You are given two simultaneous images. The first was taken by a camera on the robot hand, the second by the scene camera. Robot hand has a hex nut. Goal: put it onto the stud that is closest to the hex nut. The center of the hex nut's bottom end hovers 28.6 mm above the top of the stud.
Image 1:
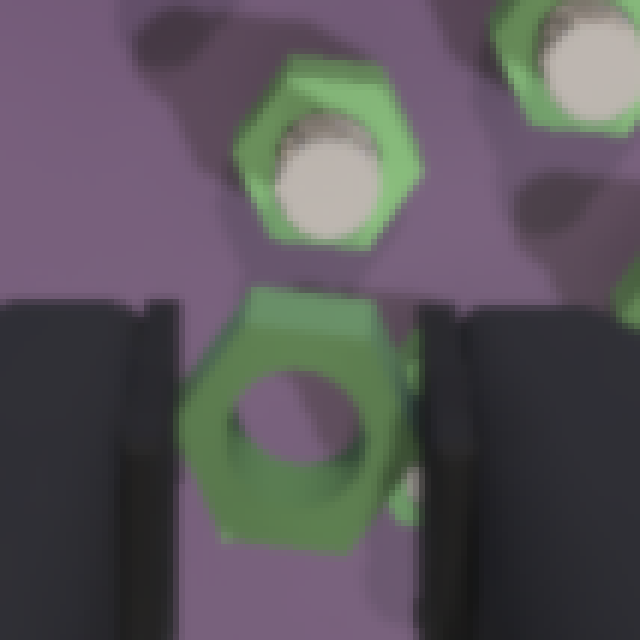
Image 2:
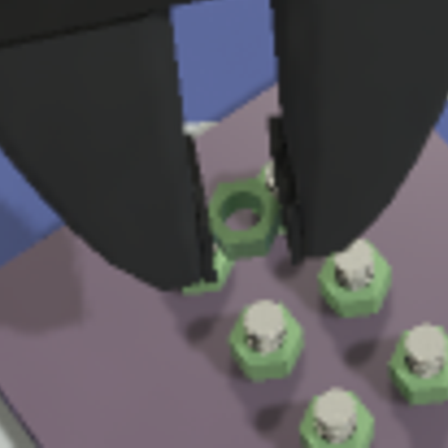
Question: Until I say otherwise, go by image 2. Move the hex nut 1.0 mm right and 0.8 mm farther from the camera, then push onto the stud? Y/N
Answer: No. Swing the hex nut's back end 2° right, pivoting on its leading end. Then make that move, and guide it straight on.
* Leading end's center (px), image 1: (302, 395)
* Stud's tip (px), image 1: (327, 189)
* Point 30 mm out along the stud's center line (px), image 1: (326, 390)
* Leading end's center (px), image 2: (245, 228)
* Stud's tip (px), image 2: (263, 318)
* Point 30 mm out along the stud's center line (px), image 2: (251, 217)
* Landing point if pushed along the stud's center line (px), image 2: (257, 324)
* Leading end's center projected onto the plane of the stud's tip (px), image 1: (307, 203)
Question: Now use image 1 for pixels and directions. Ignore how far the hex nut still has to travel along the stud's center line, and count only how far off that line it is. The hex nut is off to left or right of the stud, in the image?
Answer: Left
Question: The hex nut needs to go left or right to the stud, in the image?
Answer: Right
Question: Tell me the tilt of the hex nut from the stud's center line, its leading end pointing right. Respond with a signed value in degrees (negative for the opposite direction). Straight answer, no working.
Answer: 2
